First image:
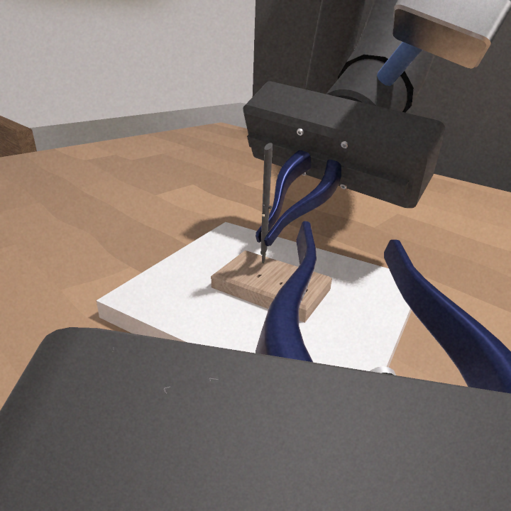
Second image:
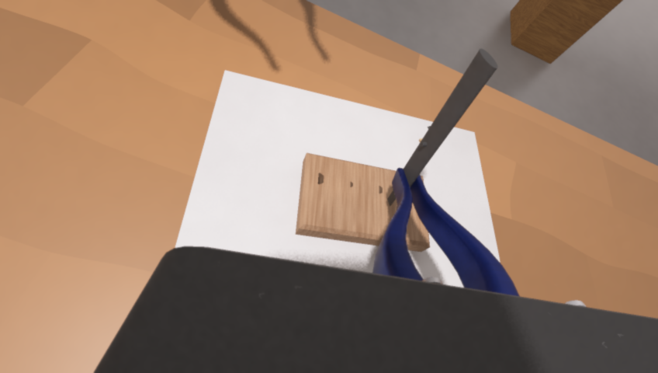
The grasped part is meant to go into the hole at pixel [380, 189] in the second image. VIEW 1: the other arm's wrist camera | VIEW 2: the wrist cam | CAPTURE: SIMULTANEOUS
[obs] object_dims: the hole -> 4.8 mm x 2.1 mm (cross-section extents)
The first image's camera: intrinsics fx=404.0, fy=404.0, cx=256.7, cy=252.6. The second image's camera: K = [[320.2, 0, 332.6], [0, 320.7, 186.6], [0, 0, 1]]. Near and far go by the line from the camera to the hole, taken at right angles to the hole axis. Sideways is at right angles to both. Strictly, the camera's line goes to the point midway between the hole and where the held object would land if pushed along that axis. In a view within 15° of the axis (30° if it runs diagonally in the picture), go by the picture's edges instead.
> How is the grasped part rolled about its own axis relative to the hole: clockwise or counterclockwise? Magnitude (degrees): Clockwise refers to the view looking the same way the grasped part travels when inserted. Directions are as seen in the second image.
Hard to tell from this view: somewhere between 5° counterclockwise and 40° counterclockwise. I'd look again from closer, or from another side.
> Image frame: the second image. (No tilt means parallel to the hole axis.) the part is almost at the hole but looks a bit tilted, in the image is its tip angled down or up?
its tip is angled down.
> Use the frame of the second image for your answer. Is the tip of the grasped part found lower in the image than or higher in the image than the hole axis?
lower
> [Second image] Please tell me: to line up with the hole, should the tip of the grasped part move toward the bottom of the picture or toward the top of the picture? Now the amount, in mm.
8 mm up
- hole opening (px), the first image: (258,275)
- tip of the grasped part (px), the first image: (263,261)
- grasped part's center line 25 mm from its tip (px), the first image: (264,231)
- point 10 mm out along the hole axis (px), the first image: (259,262)
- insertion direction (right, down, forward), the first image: [-0.04, 0.88, 0.48]
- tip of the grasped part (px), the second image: (389,202)
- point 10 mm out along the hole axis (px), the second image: (388,181)
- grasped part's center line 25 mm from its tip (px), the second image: (410,172)
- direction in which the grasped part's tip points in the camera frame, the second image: [-0.22, 0.57, 0.79]
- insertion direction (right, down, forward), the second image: [-0.29, 0.43, 0.85]
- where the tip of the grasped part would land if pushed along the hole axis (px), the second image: (384,206)
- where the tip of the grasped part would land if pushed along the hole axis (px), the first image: (263,268)
